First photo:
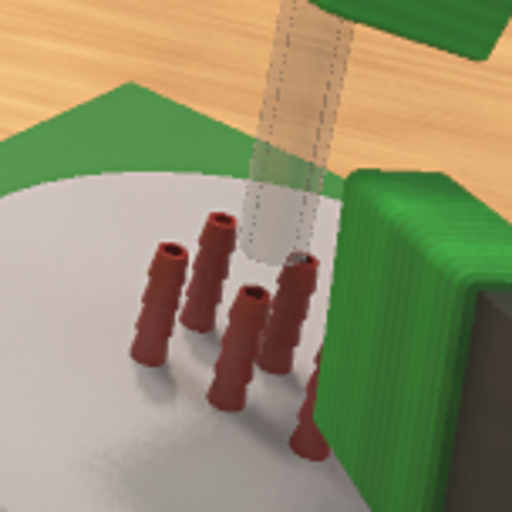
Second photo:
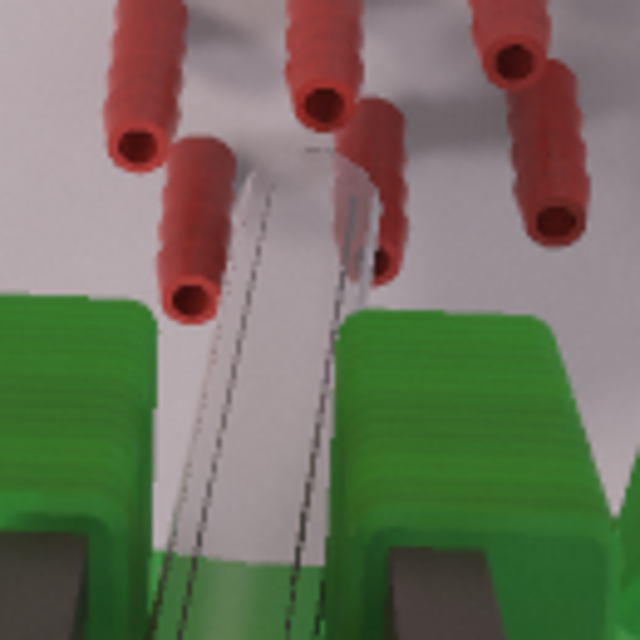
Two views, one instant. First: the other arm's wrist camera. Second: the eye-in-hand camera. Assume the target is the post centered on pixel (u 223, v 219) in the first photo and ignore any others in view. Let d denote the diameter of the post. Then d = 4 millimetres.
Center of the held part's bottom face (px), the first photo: [271, 250]
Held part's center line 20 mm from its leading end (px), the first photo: [308, 60]
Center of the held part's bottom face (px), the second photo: [311, 204]
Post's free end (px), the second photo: [138, 146]
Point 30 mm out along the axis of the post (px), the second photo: [99, 528]
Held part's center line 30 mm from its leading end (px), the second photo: [240, 592]
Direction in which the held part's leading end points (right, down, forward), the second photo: [0.11, -0.57, 0.82]
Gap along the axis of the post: 1.8 mm
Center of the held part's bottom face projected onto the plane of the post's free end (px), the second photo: [311, 184]
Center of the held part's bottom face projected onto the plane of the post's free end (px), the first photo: [267, 266]

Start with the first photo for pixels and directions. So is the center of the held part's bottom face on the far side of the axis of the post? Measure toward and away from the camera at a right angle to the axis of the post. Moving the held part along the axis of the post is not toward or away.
No

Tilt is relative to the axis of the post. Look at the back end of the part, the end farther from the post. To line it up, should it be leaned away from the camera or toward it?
Toward it

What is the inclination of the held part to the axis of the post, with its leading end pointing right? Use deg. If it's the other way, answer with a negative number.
3.8

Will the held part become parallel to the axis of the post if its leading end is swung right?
No
